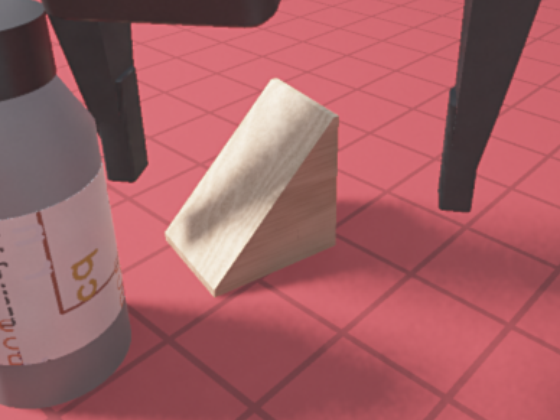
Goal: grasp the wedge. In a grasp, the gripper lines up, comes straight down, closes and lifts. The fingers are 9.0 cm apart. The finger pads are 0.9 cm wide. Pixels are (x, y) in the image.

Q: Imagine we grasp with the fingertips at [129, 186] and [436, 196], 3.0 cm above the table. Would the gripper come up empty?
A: Yes
